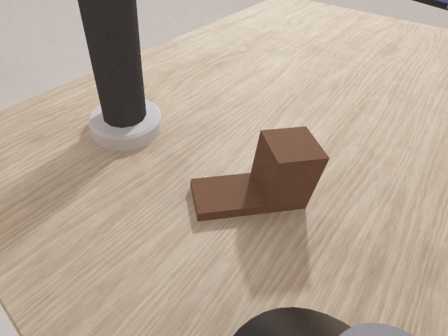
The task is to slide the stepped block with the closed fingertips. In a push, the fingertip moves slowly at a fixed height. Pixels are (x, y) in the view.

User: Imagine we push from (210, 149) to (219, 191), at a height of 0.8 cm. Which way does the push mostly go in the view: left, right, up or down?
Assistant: down

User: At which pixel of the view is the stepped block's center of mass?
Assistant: (271, 176)

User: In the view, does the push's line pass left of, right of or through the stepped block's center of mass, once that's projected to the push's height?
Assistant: Left of it

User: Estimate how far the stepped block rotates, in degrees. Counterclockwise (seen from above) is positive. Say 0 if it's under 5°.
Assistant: 19
